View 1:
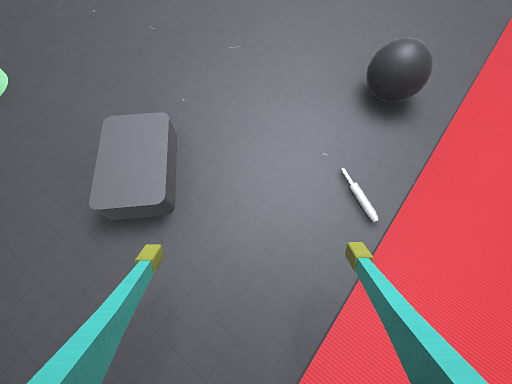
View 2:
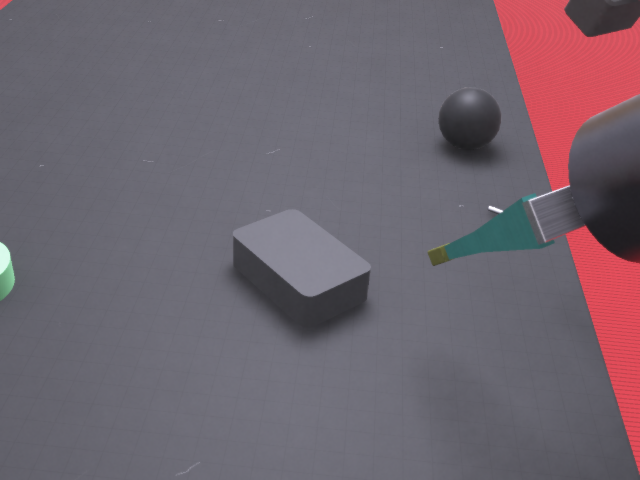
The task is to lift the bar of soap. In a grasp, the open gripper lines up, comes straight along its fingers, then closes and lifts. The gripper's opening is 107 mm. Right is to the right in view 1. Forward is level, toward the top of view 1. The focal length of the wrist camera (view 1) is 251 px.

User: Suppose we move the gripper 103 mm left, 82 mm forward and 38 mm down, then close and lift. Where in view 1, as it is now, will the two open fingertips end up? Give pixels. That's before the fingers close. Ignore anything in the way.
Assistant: (71, 162) and (197, 161)

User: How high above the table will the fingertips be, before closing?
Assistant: 21 mm

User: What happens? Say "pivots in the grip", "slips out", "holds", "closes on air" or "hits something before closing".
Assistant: holds

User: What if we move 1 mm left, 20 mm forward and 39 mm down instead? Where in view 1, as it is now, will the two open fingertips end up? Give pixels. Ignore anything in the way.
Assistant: (183, 233) and (324, 231)

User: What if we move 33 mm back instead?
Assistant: (153, 313) and (354, 310)

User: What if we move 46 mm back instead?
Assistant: (149, 342) and (358, 339)

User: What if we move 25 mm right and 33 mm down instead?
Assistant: (214, 259) and (365, 257)
